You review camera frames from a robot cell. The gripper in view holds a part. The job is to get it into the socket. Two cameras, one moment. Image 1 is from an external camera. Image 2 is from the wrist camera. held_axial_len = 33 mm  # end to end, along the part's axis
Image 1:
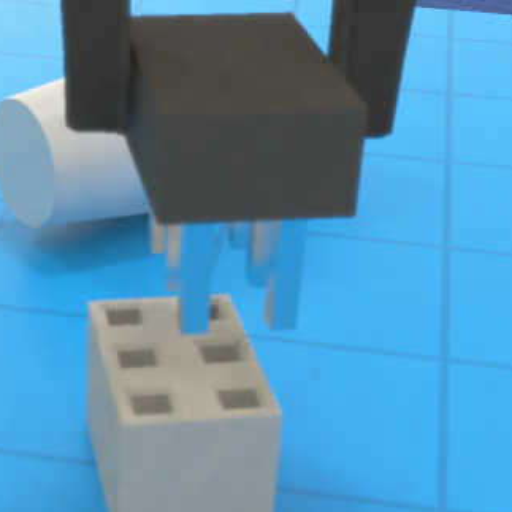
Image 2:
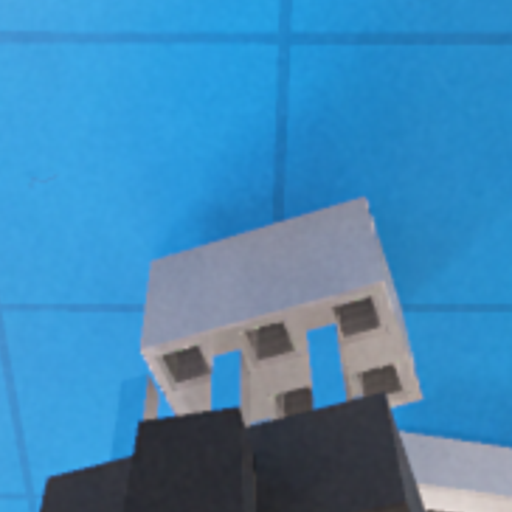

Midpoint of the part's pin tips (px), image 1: [218, 283]
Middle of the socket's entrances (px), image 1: [179, 352]
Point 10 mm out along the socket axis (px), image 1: [182, 290]
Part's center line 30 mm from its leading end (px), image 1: [232, 78]
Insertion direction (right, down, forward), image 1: [-0.02, 0.85, 0.53]
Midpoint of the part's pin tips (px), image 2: [246, 397]
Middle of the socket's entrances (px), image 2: [284, 376]
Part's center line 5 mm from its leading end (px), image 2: [247, 425]
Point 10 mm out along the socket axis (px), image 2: [287, 428]
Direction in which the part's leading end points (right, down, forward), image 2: [0.00, -0.59, 0.81]
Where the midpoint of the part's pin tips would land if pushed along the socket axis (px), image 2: [246, 352]
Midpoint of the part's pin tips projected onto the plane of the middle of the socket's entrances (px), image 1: [214, 338]

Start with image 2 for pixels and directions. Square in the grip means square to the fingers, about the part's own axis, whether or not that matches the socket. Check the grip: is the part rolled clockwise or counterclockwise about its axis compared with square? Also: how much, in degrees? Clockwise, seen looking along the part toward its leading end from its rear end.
Counterclockwise, 8°

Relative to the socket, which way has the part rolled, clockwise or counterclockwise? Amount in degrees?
0°

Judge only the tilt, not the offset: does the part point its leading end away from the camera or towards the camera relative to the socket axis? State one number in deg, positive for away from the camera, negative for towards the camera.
0

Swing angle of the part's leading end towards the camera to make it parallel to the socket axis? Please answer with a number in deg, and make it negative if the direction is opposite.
0

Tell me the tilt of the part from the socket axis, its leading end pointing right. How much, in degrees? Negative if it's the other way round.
0

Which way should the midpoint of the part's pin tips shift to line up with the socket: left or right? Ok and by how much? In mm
Right, 5.0 mm

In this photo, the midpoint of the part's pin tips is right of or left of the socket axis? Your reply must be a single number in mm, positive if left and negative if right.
+5.0

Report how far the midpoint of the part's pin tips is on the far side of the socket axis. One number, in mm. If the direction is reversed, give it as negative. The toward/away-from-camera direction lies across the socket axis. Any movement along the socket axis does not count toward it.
-4.6

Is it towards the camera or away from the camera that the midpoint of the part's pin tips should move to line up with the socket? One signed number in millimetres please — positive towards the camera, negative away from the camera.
-4.6
